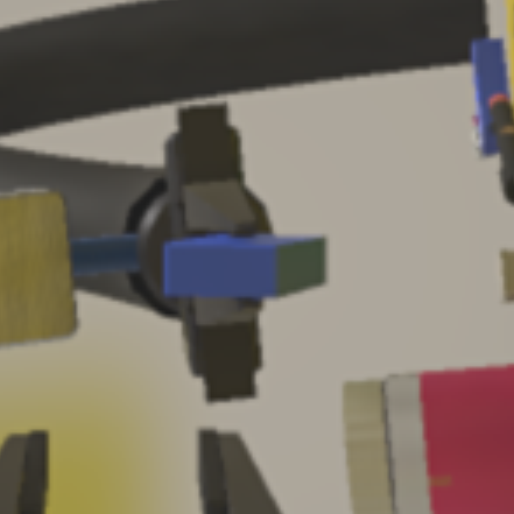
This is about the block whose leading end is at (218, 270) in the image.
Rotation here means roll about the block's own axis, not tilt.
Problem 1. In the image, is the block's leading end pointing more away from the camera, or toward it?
Toward
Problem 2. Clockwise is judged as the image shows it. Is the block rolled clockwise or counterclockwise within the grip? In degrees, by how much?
Clockwise, 6°
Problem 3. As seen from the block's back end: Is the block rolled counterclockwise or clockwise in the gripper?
Counterclockwise
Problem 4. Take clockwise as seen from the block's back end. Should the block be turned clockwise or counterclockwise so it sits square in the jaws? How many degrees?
Clockwise, 6°
